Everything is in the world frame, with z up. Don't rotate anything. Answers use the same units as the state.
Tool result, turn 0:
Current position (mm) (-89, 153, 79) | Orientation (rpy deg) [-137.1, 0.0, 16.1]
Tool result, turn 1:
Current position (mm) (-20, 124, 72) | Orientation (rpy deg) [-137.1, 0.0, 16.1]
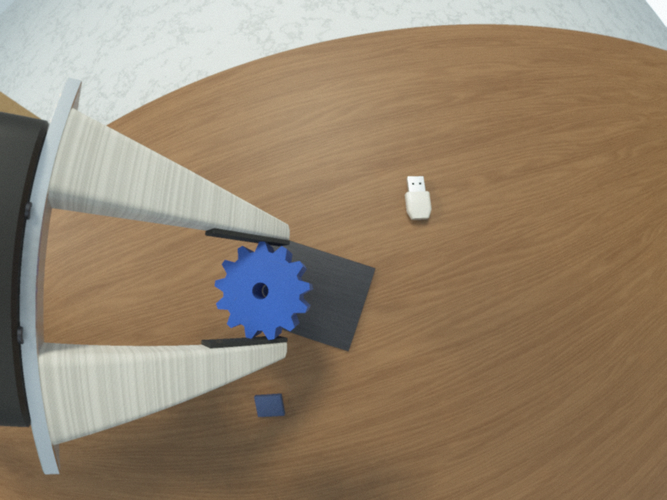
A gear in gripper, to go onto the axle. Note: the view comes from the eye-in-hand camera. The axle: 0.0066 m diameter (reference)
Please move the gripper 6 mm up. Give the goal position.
(-20, 124, 78)
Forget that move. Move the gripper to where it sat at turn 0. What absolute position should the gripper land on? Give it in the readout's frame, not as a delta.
(-89, 153, 79)
